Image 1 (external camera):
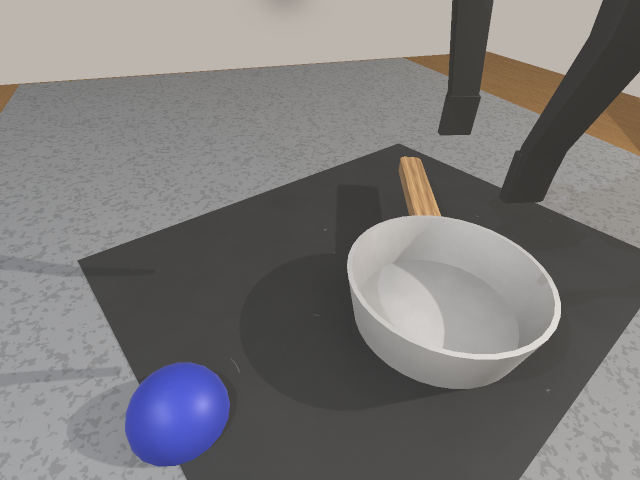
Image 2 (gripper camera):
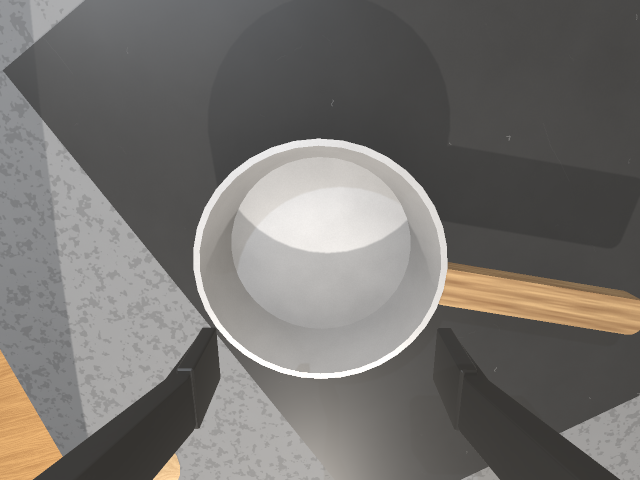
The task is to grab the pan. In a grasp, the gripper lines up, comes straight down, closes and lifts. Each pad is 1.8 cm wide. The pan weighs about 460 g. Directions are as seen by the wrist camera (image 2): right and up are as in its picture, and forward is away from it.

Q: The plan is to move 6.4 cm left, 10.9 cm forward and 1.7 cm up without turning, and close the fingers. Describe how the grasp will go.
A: It swings in the fingers, since they grip too far from its center of mass.

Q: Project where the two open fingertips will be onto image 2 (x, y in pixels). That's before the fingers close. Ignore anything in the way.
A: [161, 275] and [281, 275]

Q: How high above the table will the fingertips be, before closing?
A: 1.6 cm
